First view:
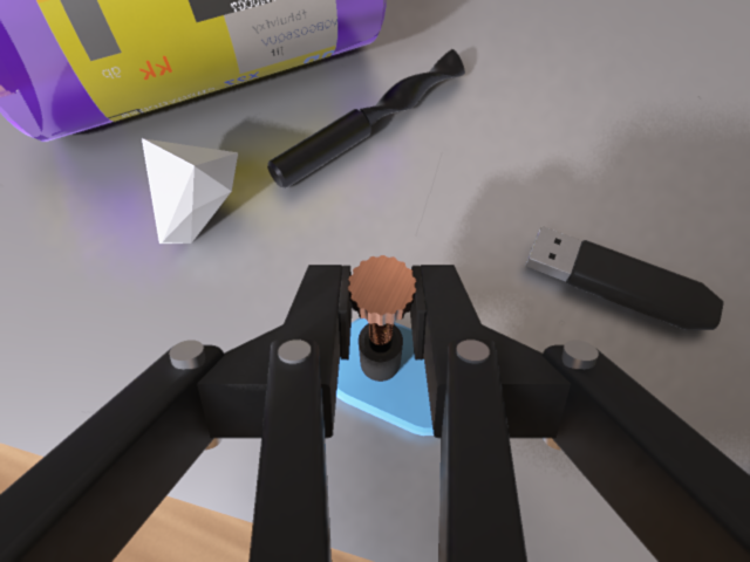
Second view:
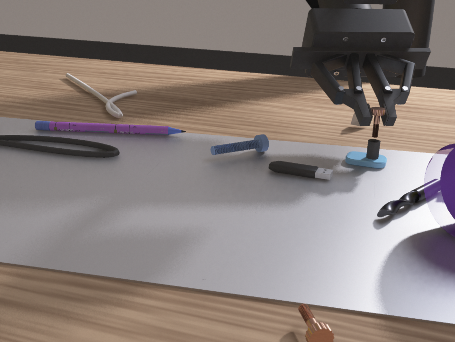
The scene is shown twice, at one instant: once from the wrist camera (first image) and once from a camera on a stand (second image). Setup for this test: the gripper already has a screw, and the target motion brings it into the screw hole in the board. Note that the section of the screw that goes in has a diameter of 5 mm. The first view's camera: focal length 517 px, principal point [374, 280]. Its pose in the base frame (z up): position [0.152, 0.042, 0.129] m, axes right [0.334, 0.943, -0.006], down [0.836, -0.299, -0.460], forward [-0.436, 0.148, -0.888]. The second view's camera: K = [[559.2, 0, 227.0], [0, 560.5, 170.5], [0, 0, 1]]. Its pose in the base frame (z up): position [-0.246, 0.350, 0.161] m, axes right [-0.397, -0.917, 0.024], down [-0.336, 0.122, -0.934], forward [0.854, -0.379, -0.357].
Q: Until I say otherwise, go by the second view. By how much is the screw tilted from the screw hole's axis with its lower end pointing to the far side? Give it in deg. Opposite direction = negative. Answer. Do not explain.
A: 0.1
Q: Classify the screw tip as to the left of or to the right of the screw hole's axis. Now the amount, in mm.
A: 0.0 mm
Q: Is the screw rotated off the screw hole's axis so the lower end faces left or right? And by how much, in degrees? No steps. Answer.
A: 0.4° right
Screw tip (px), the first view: [380, 334]
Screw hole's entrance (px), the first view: [380, 340]
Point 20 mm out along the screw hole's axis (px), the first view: [380, 302]
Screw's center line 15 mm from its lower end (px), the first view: [381, 306]
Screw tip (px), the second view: [374, 136]
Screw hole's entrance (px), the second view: [374, 140]
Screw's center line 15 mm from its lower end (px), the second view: [376, 119]
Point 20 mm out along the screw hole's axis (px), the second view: [377, 117]
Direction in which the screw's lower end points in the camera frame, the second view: [-0.02, 0.93, 0.36]
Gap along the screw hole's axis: 3.4 mm
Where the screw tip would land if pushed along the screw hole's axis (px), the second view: [374, 140]
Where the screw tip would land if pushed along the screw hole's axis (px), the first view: [380, 340]
